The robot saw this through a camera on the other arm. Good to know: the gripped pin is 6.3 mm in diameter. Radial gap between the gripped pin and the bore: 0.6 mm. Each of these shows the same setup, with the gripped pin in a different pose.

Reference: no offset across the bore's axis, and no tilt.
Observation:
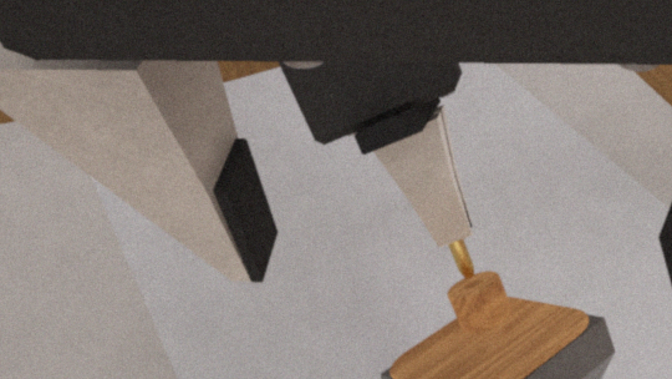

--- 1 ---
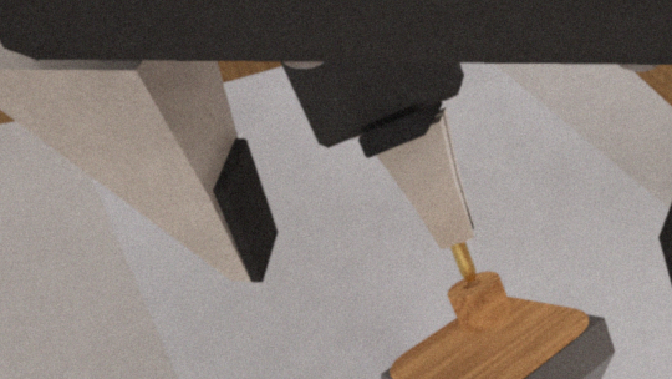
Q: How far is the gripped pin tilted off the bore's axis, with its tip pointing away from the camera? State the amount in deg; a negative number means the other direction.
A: -5
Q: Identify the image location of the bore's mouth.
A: (472, 284)

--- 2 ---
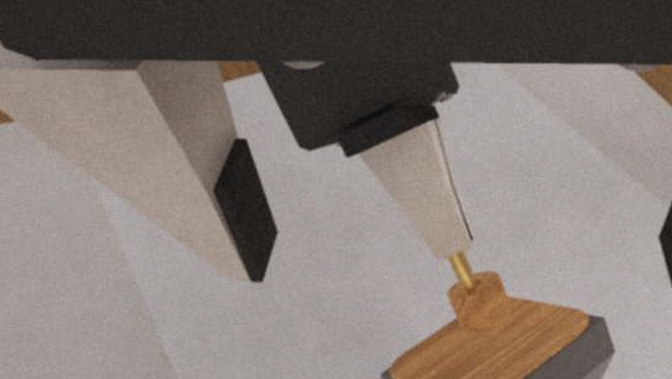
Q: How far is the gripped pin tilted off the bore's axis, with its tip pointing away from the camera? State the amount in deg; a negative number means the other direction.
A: -5
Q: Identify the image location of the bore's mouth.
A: (472, 284)

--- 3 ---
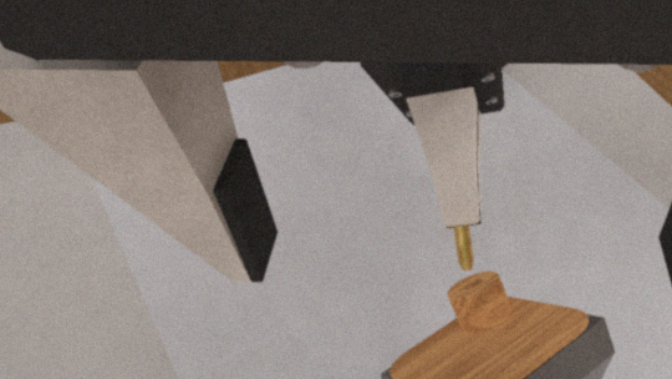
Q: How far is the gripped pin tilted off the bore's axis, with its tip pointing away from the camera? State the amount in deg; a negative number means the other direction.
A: -16
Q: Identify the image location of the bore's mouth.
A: (472, 284)

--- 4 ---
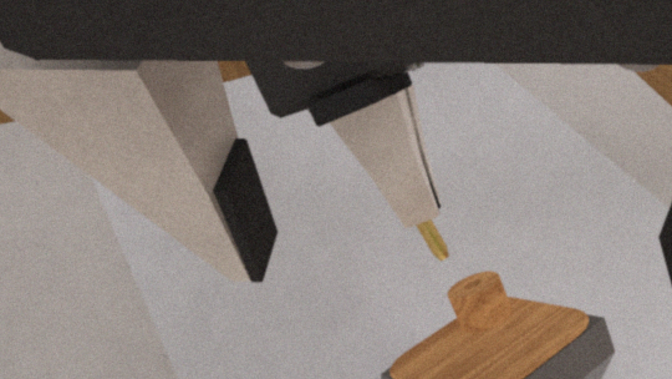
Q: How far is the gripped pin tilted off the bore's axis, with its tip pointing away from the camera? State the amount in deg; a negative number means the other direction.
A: -13
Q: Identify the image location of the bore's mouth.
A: (472, 284)

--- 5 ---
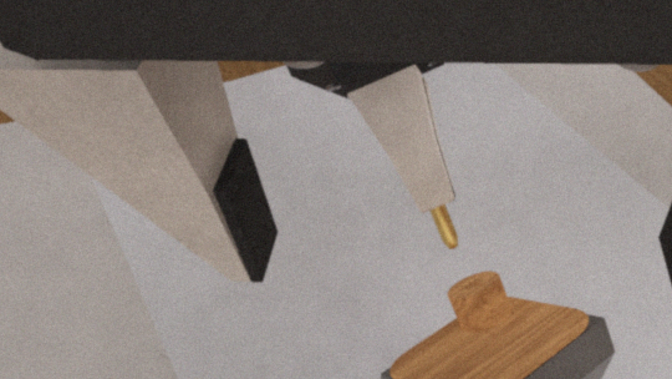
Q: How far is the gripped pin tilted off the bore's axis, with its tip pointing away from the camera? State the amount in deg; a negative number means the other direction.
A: -2
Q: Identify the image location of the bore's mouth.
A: (472, 284)

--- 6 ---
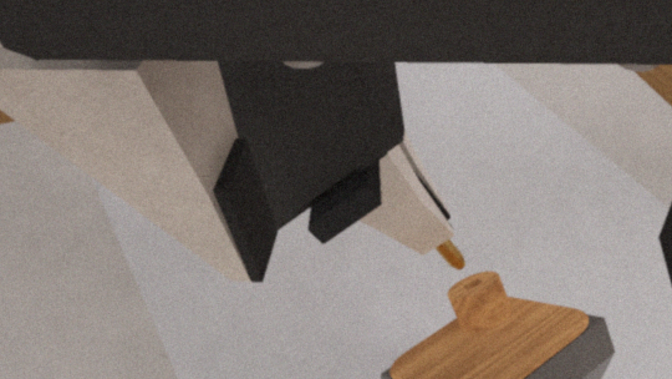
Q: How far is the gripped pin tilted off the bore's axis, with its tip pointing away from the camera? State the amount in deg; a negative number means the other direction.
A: 17
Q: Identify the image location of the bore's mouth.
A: (472, 284)

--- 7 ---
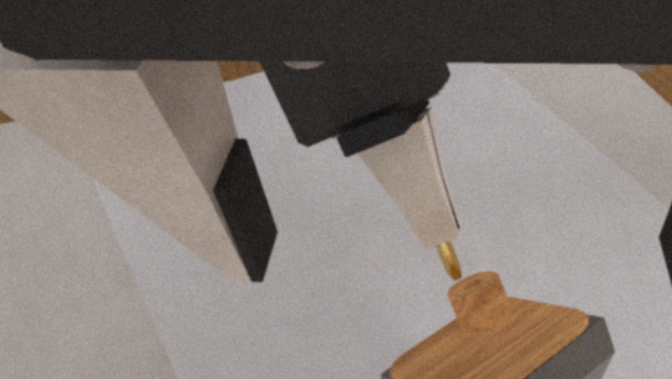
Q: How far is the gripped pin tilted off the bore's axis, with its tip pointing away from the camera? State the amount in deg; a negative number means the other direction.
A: 0
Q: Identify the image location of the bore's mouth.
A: (472, 284)
